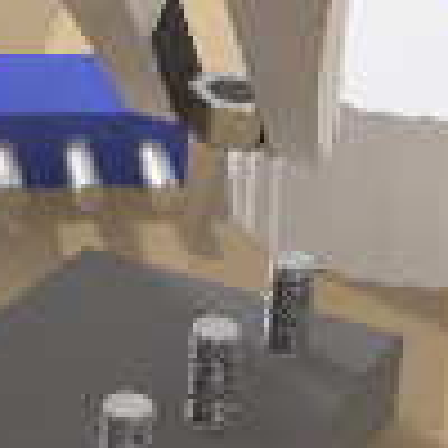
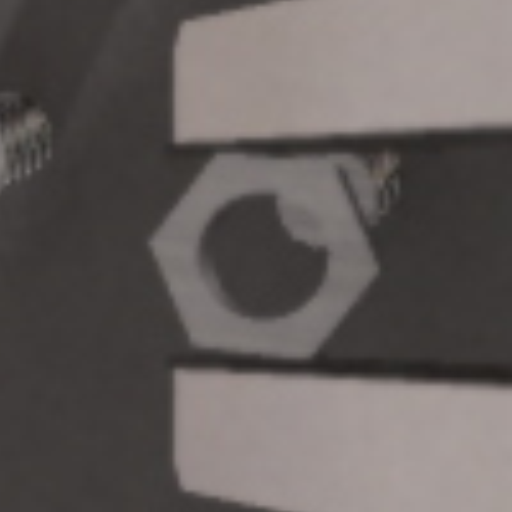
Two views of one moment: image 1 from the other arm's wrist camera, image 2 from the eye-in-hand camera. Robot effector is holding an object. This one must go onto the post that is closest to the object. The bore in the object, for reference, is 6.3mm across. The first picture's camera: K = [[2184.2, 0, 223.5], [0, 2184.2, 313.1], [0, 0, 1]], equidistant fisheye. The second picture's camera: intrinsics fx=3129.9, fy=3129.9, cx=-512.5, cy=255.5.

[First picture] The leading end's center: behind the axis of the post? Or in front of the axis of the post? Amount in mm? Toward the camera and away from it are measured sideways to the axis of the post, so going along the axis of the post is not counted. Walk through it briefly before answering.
Leading end at (227, 131), post at (216, 327)
Gap along the axis ≈ 25.3 mm
Pushed straight on, it lands at (213, 329)
Its miss has a component of 2.8 px toward the viewer
Scale that way ≈ 3.97 px/mm
Offset = 2.8 / 3.97 = 0.7 mm
So: 0.7 mm in front
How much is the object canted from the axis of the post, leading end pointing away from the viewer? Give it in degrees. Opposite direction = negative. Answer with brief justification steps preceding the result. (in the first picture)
If it were straight, the object would be seen about 67° from end-on
It's seen about 64° from end-on
Its rear end leans 67 - 64 = 3° toward the viewer, so its leading end points away from the viewer
So: 3
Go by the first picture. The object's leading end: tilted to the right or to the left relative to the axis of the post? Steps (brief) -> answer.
Leading end at (227, 131)
10 mm back along its center line: (243, 51)
If it were straight, that would be at (233, 48)
The difference has a component of 10.3 px to the right
At about 9.05 px/mm, that's 10.3 / 9.05 = 1.1 mm
Its rear end leans asin(1.1 / 10) = 6° that way, so its leading end points to the left
So: Left
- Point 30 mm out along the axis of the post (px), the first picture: (233, 90)
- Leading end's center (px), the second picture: (275, 255)
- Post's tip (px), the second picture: (325, 198)
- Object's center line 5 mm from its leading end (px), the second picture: (263, 255)
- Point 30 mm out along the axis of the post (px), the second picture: (245, 265)
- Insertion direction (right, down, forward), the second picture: [0.38, -0.13, 0.92]
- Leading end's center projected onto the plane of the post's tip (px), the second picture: (339, 200)
